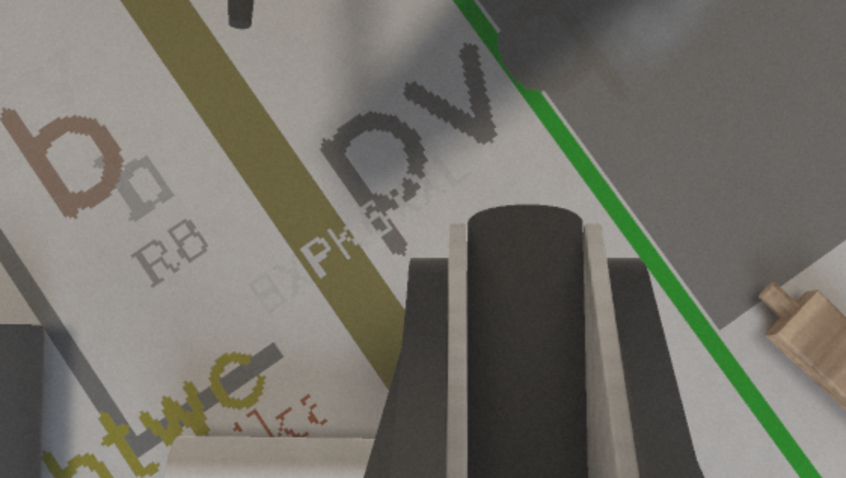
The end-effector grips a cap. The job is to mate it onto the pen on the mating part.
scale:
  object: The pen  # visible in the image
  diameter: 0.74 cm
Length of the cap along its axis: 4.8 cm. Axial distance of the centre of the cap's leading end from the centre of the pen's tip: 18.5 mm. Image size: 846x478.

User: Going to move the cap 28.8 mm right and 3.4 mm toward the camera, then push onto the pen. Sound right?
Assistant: Not yet. That move goes the wrong way. Swing the cap's back end 5° away from the camera, pivoting on its leading end. Move the cap 28.8 mm left and 3.4 mm toward the camera. Then push it straight on.
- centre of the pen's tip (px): [239, 24]
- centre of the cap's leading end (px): [524, 220]
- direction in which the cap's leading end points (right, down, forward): [0.01, -0.97, 0.22]
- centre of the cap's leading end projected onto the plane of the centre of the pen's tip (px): [523, 46]
